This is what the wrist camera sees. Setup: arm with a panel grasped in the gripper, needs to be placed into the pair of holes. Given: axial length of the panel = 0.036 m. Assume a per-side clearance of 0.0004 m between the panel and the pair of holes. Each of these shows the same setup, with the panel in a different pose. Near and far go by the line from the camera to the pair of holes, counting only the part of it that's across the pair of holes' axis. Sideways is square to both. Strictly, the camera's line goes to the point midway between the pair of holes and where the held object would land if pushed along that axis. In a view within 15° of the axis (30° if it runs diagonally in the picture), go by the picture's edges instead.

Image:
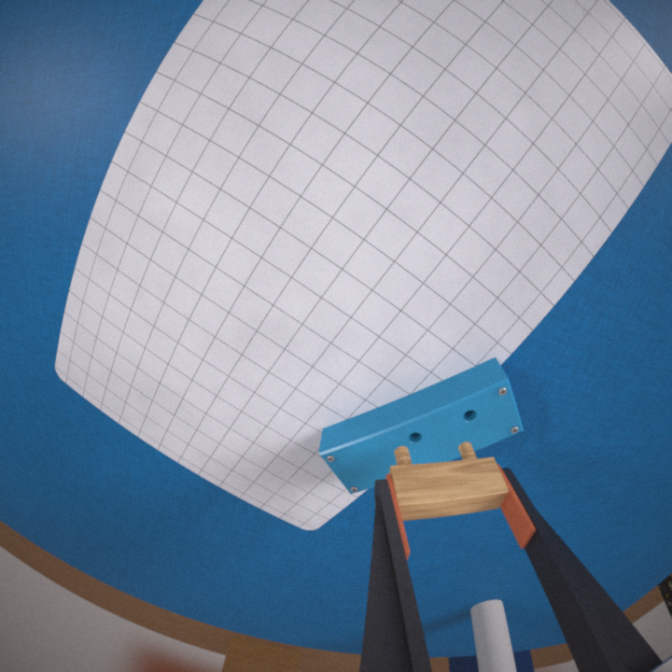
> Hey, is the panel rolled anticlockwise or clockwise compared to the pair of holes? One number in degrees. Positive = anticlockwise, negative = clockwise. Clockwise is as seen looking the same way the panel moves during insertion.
-31

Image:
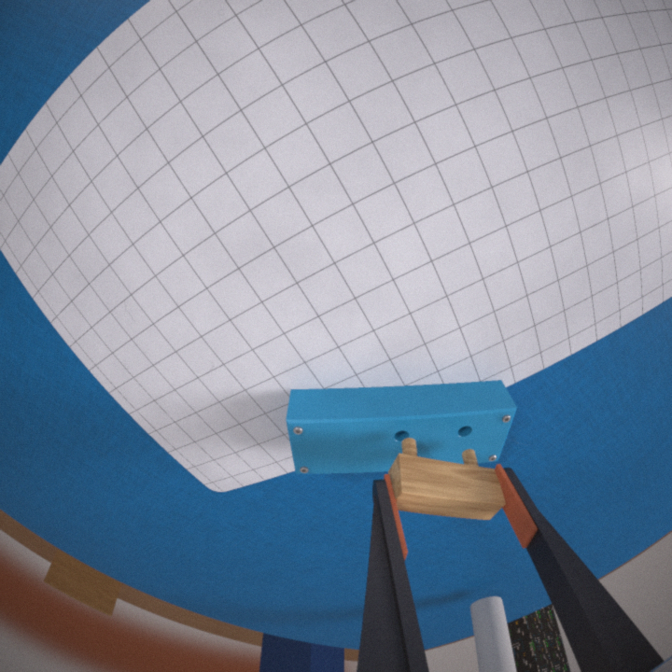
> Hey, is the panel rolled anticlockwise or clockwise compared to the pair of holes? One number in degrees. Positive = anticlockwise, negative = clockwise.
-17

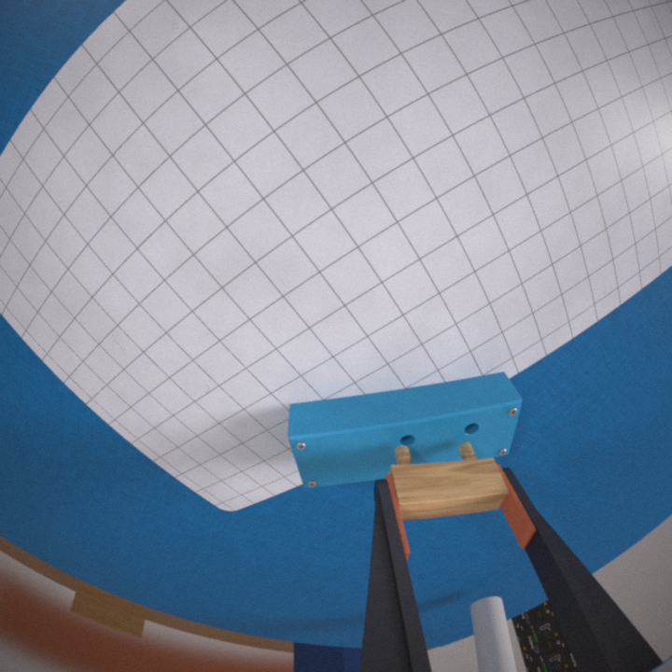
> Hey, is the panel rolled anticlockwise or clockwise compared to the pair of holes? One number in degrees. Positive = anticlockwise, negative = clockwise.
-11

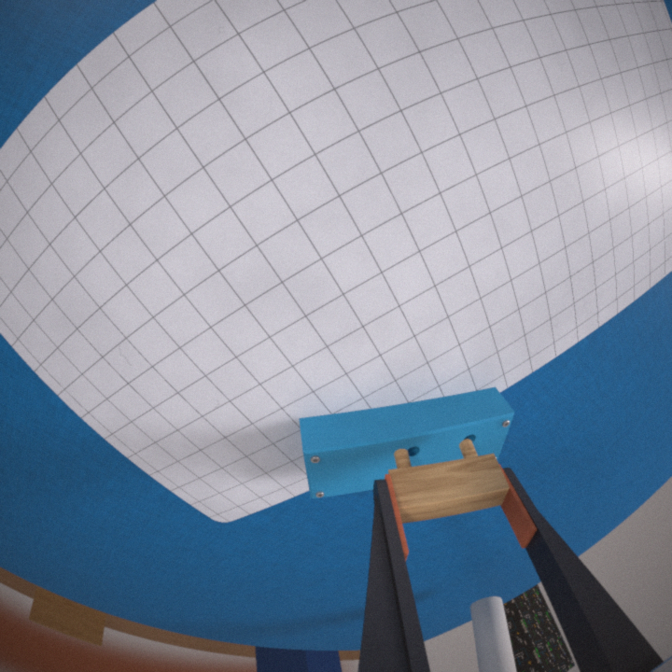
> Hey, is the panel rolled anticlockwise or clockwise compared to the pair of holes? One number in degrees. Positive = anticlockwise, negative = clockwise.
2

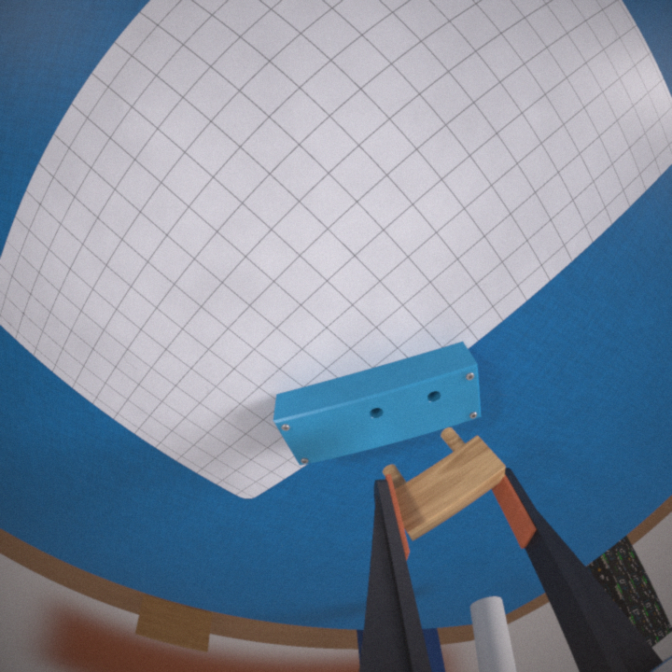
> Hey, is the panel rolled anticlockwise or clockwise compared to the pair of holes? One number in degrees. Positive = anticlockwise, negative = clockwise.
4

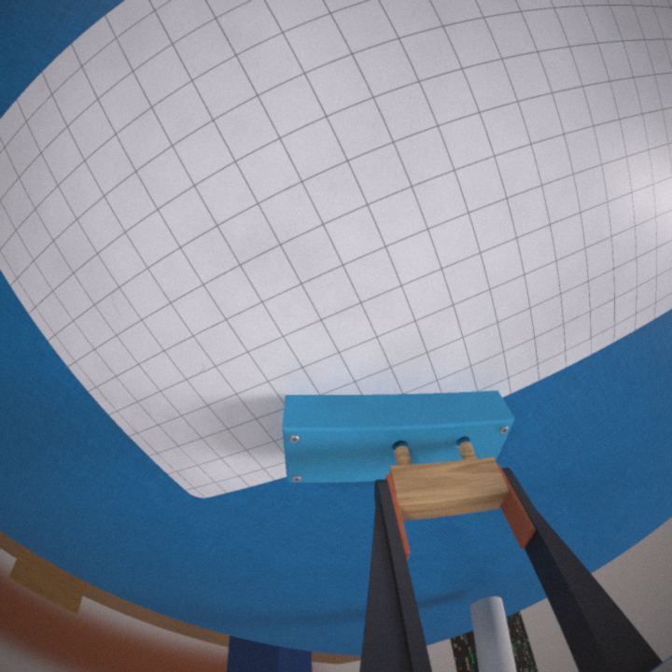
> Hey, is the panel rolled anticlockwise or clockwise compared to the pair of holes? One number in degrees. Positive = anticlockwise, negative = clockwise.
0

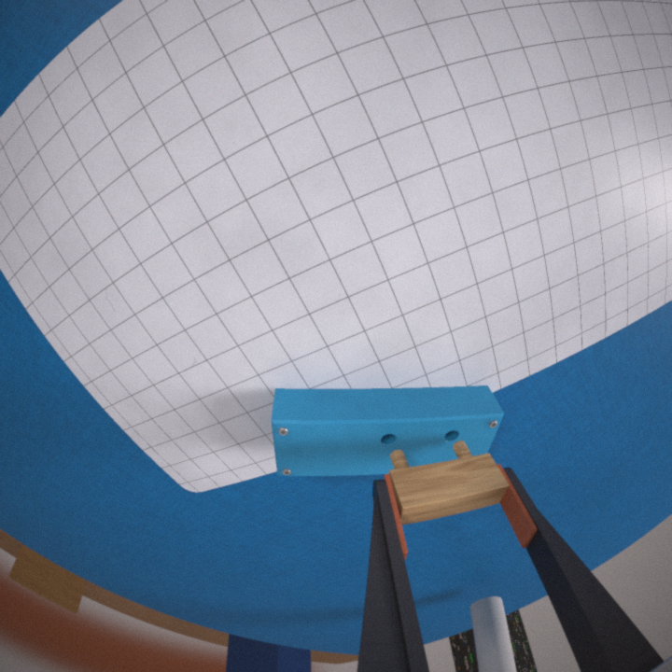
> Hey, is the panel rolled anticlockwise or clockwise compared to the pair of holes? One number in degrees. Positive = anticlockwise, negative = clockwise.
0

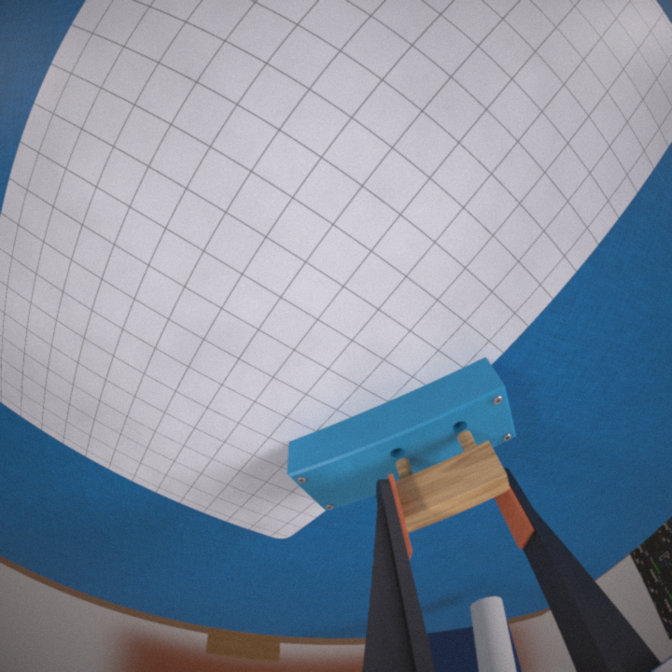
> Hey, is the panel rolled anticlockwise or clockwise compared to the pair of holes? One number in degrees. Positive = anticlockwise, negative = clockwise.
-1
